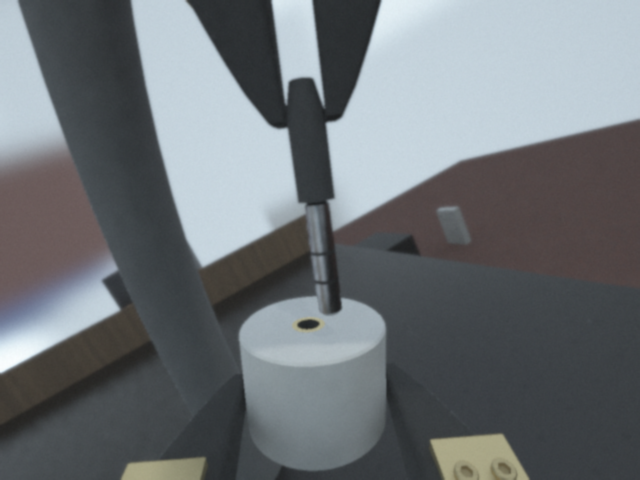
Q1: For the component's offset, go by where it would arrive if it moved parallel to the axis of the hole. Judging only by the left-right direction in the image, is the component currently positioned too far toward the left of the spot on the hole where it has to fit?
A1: No
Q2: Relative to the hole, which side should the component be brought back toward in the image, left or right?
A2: Left
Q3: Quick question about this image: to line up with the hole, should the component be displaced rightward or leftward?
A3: It should be displaced leftward.
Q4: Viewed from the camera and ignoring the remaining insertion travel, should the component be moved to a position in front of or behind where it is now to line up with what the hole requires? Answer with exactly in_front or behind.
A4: behind
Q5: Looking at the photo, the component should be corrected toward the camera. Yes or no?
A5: No
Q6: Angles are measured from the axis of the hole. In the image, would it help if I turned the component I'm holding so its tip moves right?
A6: No
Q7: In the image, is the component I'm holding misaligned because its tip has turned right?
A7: Yes
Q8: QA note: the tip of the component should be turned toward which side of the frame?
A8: Left
